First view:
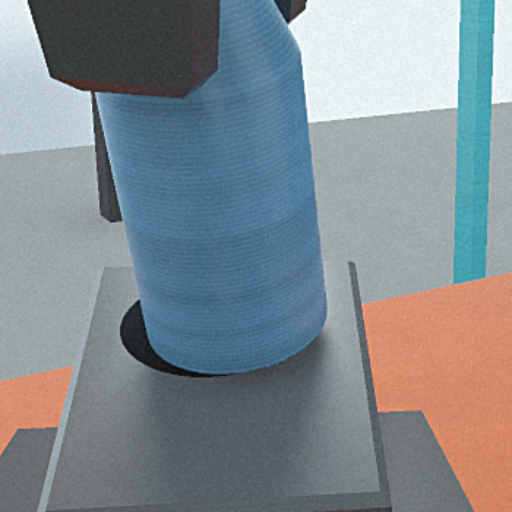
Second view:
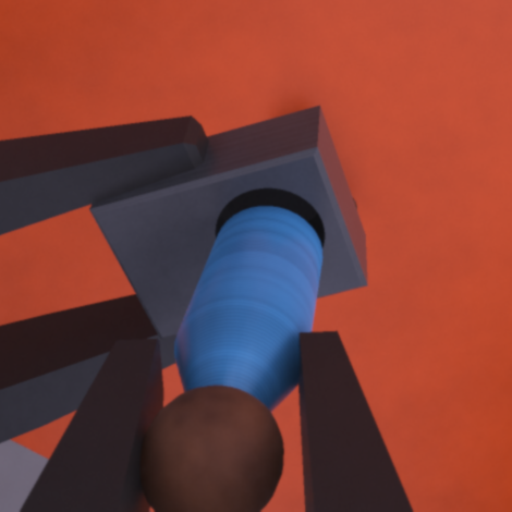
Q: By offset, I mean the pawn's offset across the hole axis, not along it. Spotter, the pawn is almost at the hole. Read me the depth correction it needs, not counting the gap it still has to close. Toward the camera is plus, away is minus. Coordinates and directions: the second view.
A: +3.2 mm
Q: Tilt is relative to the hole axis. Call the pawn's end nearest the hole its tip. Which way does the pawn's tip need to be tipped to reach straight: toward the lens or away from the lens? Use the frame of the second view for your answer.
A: Toward the lens, by 4°.
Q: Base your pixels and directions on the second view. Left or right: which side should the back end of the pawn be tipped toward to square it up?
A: Right
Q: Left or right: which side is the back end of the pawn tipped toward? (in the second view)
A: Left
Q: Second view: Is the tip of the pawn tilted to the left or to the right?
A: The tip is tilted to the right.
